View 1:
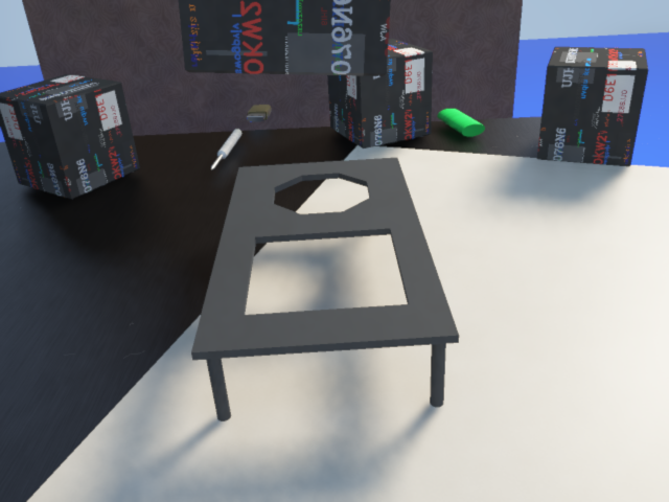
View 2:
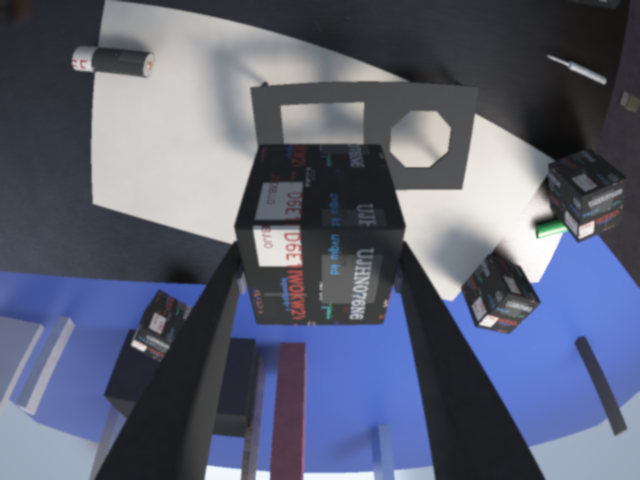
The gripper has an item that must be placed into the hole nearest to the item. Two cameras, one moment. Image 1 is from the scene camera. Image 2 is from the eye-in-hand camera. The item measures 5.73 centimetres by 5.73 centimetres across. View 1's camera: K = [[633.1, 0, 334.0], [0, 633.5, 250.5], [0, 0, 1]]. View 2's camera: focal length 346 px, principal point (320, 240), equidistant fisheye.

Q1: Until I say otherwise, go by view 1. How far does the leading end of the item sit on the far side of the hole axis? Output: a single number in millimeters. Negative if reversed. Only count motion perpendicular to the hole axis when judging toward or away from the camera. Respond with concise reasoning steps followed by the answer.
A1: View 1: leading end at (292, 53), hole at (324, 267)
View 2: leading end at (319, 192), hole at (323, 141)
Let g be the gap along the axis, d the offset away from view 1's camera, and s the offset to the right in view 1
s ≈ -5.3 mm
In view 1 it looks 69.9 mm out along the axis: 0.86 g + 0.51 d + 0.01 s = 69.9
In view 2 it looks -2.6 mm across the axis (right is positive): 1.0 d + 0.04 s = -2.6
Solving: g = 82.8 mm, d = -2.4 mm
So: -2.4
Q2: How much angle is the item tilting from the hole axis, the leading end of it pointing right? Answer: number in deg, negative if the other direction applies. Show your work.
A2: Leading end at (292, 53)
10 mm back along its center line: (291, 21)
If it were straight, that would be at (289, 21)
The difference has a component of 2.2 px right
At about 3.16 px/mm, that's 2.2 / 3.16 = 0.7 mm
Its back end leans asin(0.7 / 10) = 4° that way, so its leading end points left
So: -4
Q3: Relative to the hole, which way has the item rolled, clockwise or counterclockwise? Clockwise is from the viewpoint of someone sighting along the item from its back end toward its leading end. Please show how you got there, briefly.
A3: Across its leading end, its midline runs from (206, 51) to (377, 55)
Matched to the hole, that would run from (206, 52) to (377, 54)
So it's rolled about 2° clockwise
So: clockwise
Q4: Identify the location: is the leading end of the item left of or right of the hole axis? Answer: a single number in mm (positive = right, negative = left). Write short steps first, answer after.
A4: Leading end at (292, 53), hole at (324, 267)
Gap along the axis ≈ 82.5 mm
Pushed straight in, it lands at (310, 271)
Its miss has a component of 13.7 px left
Scale that way ≈ 2.57 px/mm
Offset = 13.7 / 2.57 = 5.3 mm
So: -5.3
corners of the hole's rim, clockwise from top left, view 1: (255, 237), (390, 228), (409, 304), (242, 314)
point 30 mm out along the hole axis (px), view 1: (319, 197)
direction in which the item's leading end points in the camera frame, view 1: [-0.02, 0.87, 0.49]
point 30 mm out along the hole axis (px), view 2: (324, 159)
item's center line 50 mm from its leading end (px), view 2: (319, 263)
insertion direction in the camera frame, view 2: [0.00, -0.62, 0.79]
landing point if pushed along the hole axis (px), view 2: (319, 135)
